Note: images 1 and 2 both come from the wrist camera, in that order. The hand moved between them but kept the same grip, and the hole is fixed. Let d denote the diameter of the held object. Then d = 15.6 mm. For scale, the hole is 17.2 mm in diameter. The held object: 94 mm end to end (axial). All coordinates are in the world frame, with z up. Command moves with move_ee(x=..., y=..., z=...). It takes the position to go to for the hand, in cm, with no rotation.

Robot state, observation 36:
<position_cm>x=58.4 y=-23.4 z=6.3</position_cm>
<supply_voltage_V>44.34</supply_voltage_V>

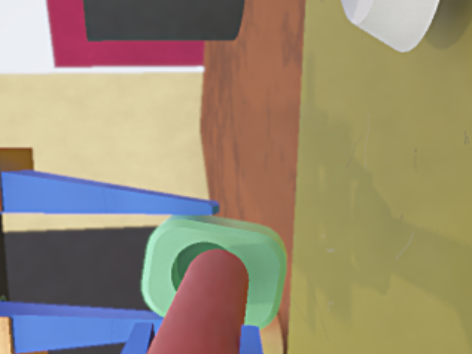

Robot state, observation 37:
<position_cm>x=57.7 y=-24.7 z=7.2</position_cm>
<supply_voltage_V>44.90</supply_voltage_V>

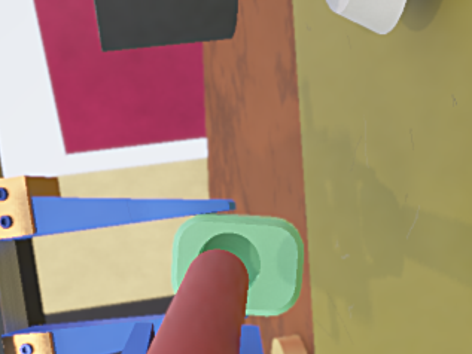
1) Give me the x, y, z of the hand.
x=57.7 y=-24.7 z=7.2

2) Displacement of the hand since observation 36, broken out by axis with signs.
x=-0.7 y=-1.3 z=0.9

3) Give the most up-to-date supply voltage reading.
44.90 V

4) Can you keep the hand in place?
move_ee(x=57.7, y=-24.7, z=7.2)
